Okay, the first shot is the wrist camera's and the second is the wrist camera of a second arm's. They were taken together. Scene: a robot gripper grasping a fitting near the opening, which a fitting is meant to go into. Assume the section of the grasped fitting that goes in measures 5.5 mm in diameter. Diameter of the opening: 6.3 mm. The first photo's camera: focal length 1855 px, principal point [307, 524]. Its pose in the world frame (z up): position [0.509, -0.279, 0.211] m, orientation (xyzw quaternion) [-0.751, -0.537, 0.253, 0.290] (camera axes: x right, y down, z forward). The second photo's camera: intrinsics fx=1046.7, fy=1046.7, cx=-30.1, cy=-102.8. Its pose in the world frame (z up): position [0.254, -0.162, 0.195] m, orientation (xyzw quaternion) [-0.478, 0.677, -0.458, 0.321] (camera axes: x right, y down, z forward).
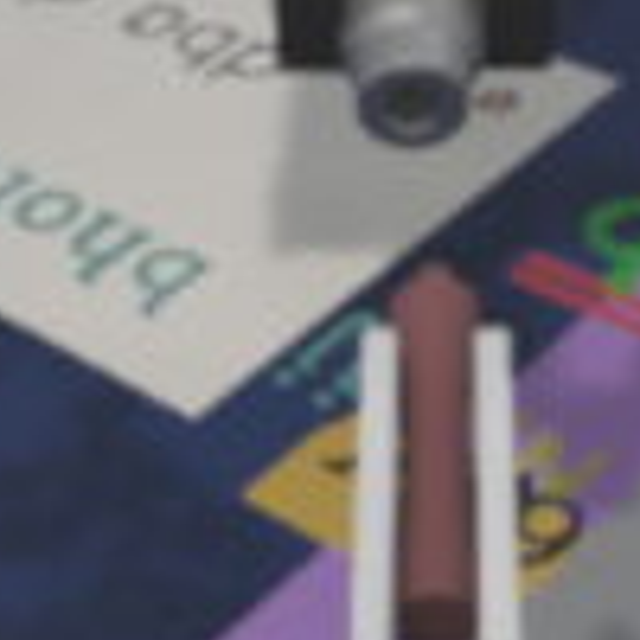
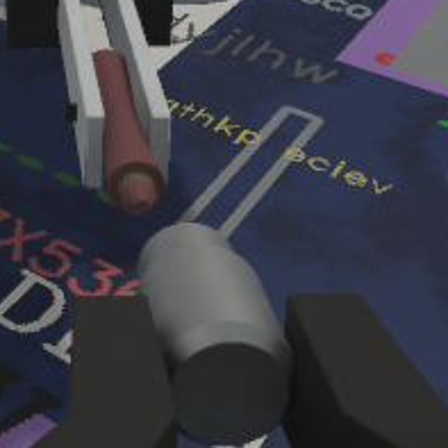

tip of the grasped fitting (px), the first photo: [434, 273]
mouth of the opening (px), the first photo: [412, 108]
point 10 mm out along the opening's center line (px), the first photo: [411, 173]
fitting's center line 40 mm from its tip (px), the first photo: [435, 581]
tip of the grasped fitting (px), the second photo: [141, 207]
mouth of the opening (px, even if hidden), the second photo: [186, 265]
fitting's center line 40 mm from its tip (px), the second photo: [108, 83]
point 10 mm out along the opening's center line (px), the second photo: [172, 223]
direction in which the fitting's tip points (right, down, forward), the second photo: [-0.01, 0.29, -0.96]
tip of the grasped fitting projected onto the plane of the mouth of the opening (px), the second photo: [165, 291]
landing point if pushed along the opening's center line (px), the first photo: [435, 134]
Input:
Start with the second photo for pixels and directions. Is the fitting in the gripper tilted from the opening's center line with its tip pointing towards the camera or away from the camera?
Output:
away
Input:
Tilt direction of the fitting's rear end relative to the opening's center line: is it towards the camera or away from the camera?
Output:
towards
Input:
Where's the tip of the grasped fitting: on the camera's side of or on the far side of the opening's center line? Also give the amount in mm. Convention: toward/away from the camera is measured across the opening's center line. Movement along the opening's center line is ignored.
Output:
far side, 3 mm
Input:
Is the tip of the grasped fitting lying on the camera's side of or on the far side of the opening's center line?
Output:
far side
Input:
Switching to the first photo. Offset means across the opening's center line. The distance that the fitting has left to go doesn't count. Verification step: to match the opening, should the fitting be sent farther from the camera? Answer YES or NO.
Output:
NO
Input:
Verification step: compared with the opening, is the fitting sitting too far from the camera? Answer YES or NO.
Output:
YES
